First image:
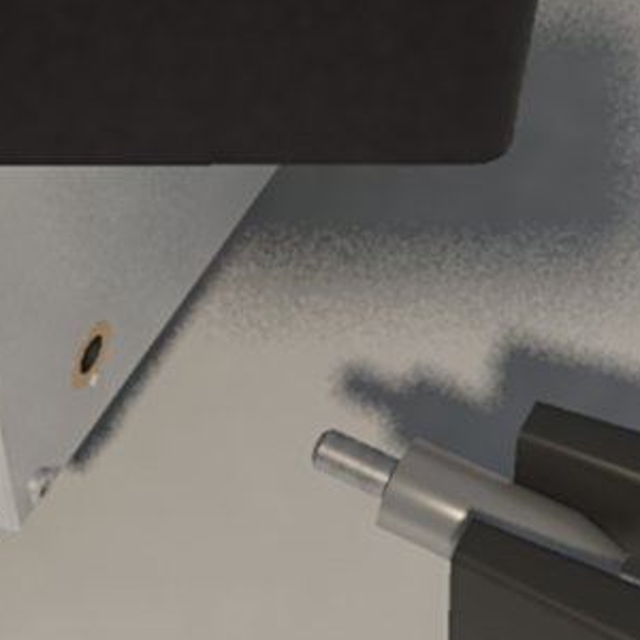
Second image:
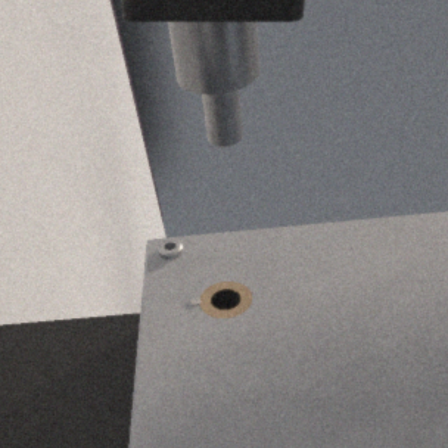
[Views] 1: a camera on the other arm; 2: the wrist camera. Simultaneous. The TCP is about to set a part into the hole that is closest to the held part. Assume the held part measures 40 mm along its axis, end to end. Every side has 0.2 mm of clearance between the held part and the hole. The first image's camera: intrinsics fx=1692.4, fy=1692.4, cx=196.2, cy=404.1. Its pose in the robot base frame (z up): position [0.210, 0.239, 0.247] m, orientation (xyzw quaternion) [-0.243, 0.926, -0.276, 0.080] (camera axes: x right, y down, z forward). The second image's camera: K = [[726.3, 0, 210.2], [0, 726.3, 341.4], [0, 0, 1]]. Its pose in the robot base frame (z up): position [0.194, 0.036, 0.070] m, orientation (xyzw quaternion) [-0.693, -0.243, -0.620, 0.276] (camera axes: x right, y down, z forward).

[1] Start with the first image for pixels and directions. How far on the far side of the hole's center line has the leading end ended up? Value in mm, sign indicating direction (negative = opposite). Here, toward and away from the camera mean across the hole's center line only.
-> -2.8

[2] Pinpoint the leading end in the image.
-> (318, 445)

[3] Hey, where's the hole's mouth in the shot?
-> (91, 354)

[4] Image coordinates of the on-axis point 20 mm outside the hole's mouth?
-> (222, 416)

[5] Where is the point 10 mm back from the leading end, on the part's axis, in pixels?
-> (390, 479)

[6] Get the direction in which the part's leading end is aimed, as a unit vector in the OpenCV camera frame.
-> [-0.87, -0.41, 0.28]

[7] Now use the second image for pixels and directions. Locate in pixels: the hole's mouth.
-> (225, 299)

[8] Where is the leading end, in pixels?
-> (225, 140)

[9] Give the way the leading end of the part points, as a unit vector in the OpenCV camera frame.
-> [0.11, 0.68, 0.73]

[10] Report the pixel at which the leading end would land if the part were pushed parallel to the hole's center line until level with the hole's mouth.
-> (243, 298)

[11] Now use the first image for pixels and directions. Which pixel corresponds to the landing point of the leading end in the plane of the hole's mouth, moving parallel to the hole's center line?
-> (89, 339)

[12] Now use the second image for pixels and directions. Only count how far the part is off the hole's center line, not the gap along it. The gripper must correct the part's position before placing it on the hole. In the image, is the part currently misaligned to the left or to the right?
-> To the right

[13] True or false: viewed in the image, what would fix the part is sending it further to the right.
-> False
